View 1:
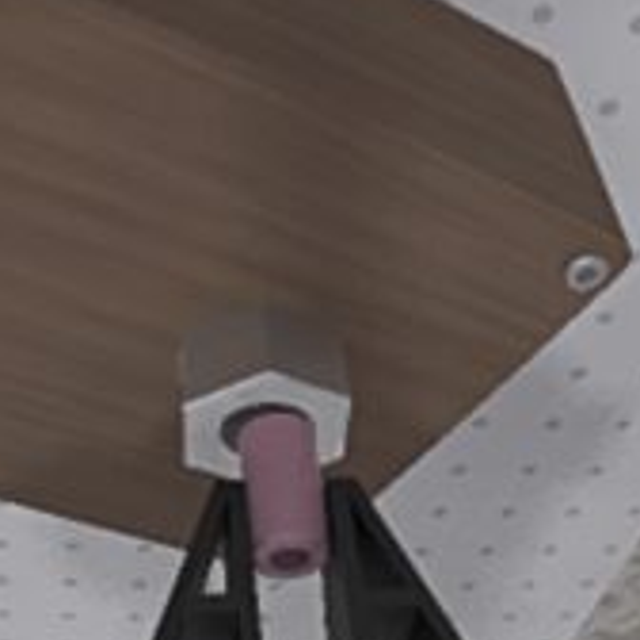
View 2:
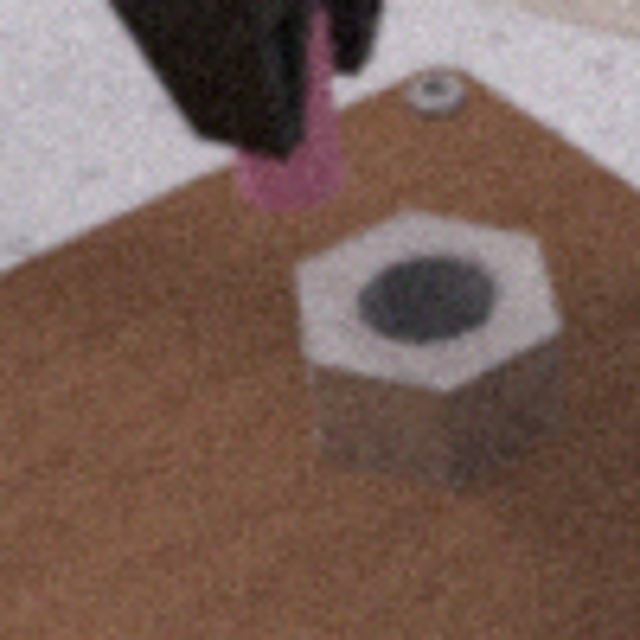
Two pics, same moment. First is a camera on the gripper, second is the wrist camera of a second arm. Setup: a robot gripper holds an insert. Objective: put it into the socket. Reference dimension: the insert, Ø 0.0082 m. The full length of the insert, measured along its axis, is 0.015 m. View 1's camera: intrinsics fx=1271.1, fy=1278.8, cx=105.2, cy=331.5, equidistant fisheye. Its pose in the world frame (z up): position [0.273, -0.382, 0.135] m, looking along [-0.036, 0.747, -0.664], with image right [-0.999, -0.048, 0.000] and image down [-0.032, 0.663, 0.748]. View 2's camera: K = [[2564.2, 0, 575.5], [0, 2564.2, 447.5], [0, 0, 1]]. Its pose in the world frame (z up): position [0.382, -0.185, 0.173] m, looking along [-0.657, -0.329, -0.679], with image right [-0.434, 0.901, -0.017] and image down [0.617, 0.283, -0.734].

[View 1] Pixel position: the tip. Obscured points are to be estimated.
[276, 437]
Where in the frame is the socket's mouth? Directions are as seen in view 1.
[265, 434]
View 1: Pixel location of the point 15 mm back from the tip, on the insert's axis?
[288, 556]
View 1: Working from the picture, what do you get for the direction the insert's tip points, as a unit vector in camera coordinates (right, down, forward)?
[0.00, -0.73, 0.69]
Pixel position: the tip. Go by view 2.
[292, 180]
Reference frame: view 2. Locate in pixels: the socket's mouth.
[426, 293]
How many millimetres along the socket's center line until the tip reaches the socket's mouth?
8 mm
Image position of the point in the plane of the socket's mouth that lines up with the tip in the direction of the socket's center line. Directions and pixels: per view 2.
[301, 265]
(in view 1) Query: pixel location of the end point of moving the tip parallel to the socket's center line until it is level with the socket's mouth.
[269, 377]
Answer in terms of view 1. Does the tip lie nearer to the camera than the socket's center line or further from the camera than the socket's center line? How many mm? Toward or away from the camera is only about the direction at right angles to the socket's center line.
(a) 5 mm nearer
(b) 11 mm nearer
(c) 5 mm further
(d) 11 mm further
b
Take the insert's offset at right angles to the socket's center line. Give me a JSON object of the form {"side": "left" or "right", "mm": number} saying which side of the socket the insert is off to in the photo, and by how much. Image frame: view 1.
{"side": "right", "mm": 1}
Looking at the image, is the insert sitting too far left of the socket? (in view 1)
No
